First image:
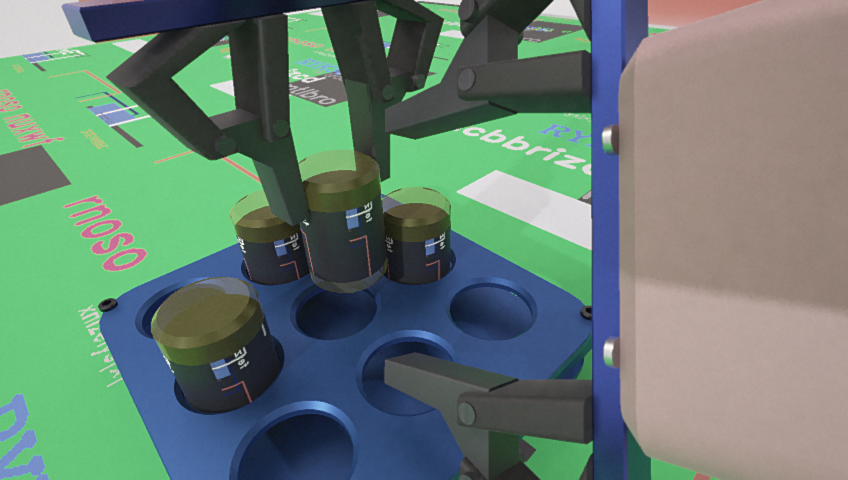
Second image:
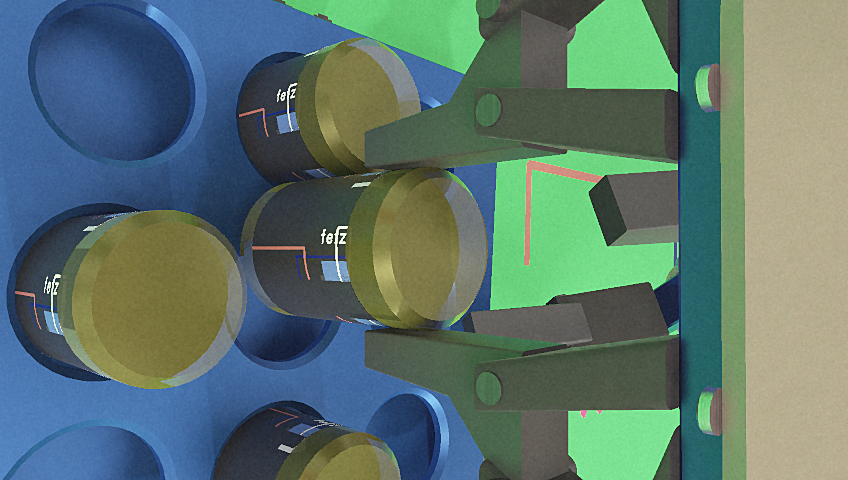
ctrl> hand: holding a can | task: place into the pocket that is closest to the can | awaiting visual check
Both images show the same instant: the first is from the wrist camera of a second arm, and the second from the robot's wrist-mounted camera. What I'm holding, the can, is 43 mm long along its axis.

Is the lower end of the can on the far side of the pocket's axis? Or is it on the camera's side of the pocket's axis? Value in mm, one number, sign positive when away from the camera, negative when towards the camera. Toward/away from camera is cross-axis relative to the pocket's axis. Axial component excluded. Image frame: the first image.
+9
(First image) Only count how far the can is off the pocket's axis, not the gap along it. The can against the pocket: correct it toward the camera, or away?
toward the camera
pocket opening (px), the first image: (336, 306)
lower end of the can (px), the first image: (349, 271)
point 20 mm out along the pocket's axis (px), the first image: (327, 262)
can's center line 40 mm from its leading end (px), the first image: (335, 175)
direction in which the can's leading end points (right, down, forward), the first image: [0.01, 0.81, 0.58]
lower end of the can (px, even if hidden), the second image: (293, 248)
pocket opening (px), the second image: (289, 296)
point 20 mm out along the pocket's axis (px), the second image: (344, 301)
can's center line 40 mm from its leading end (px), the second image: (428, 248)
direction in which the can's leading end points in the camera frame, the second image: [-0.72, 0.01, 0.70]
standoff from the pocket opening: 8 mm
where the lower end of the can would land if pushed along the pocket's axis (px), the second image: (274, 248)
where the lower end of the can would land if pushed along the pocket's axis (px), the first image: (352, 286)
